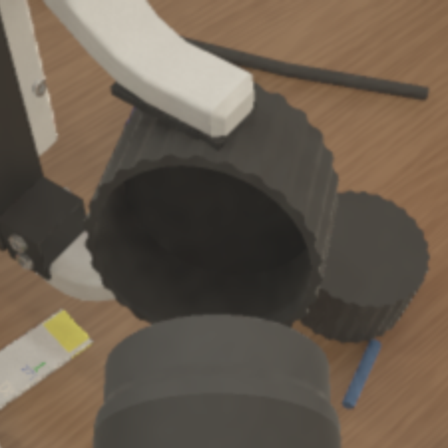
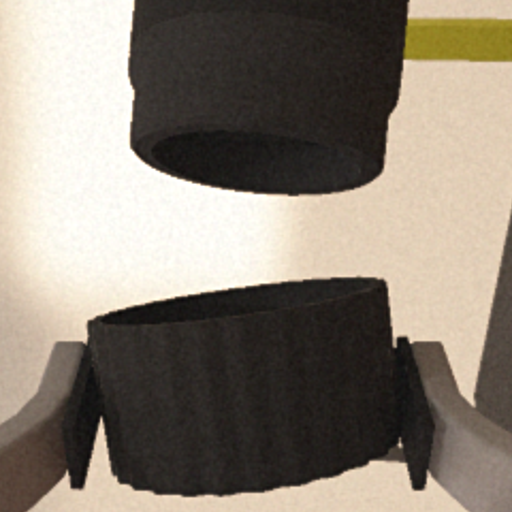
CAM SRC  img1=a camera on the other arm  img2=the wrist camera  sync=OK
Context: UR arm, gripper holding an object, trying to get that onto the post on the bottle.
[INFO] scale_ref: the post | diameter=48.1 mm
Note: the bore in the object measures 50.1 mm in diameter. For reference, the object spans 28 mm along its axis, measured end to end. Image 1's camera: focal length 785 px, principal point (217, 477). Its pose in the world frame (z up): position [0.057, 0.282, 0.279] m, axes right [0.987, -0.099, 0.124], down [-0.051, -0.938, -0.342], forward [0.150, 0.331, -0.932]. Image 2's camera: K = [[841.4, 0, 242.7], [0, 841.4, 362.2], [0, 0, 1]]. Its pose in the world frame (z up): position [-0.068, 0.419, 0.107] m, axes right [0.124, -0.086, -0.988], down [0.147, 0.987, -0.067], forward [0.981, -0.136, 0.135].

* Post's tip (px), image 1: (217, 369)
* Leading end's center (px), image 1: (201, 262)
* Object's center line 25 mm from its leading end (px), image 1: (224, 192)
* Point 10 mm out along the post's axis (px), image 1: (217, 328)
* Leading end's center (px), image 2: (236, 299)
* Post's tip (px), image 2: (255, 164)
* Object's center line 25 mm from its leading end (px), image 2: (254, 430)
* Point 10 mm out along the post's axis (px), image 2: (250, 216)
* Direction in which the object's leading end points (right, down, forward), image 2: [-0.14, -0.98, -0.17]
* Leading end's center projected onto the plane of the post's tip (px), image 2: (250, 158)
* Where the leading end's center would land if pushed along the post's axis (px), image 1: (200, 367)

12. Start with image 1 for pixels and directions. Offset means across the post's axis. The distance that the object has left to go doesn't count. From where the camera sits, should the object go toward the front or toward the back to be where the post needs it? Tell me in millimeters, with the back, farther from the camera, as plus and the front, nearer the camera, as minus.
+1.0 mm

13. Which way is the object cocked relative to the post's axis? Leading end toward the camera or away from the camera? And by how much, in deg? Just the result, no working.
Toward, 13 deg
